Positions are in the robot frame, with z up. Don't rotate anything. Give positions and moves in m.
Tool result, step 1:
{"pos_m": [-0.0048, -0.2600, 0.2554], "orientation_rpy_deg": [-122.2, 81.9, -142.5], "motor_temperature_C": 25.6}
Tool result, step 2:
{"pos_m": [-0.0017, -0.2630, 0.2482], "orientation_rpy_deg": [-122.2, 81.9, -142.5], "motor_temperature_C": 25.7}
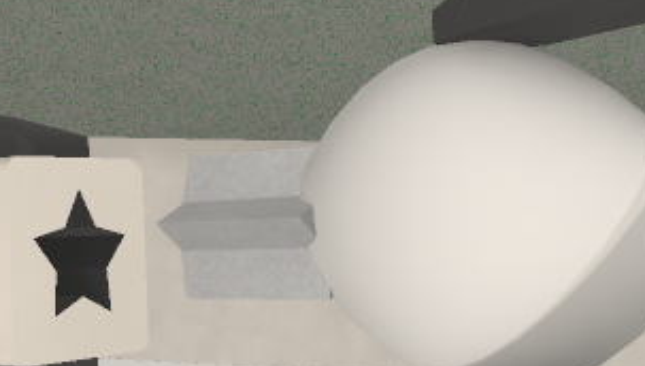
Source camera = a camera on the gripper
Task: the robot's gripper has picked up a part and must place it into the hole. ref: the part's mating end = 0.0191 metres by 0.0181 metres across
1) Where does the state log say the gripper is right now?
[-0.0017, -0.2630, 0.2482]
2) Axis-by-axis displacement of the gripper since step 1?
[0.0031, -0.0030, -0.0072]
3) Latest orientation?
[-122.2, 81.9, -142.5]
